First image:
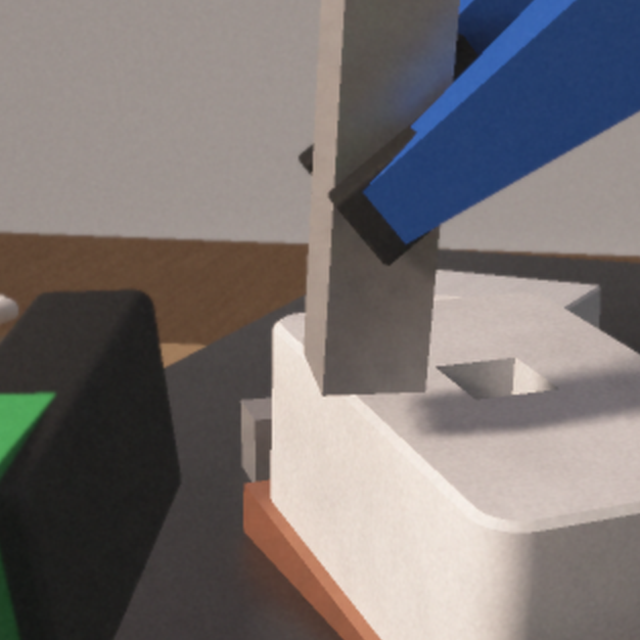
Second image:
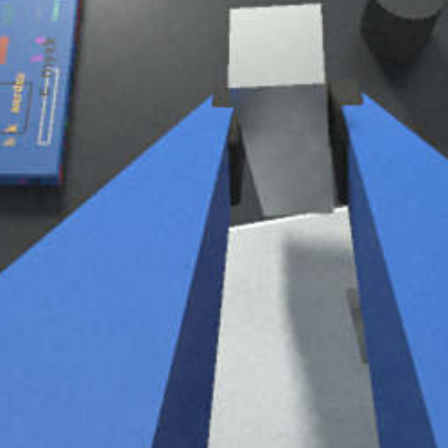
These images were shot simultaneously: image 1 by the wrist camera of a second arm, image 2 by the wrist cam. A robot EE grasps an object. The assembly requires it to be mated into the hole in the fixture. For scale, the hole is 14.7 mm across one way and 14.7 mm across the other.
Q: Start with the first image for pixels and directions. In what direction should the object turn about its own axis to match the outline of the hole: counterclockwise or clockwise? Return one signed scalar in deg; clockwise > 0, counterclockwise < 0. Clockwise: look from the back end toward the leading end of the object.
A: -10
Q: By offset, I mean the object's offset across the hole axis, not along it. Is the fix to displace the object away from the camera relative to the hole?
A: Yes
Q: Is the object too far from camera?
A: No
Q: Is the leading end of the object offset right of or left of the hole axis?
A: left
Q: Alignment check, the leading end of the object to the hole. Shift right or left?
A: right
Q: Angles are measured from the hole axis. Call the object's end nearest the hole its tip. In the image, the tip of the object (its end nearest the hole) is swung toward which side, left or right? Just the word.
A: left
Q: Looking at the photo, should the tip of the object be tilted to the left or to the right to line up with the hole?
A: To the right.
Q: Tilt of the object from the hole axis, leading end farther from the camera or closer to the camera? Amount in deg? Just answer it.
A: 3° farther
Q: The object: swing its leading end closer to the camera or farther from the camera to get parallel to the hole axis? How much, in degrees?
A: 3° closer
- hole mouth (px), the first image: [496, 377]
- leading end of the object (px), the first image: [363, 372]
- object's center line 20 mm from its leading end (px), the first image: [372, 236]
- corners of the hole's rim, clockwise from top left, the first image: [434, 366], [515, 357], [559, 388], [475, 399]
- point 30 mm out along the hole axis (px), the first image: [509, 192]
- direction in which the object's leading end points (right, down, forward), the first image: [-0.10, 0.92, 0.39]
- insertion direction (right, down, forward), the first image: [-0.07, 0.94, 0.34]
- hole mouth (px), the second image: [389, 319]
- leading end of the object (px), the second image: [298, 181]
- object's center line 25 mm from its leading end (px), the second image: [289, 128]
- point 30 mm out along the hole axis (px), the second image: [407, 272]
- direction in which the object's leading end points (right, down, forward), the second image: [0.09, 0.54, 0.84]
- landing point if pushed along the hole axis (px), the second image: [298, 198]
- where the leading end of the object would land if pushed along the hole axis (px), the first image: [360, 431]
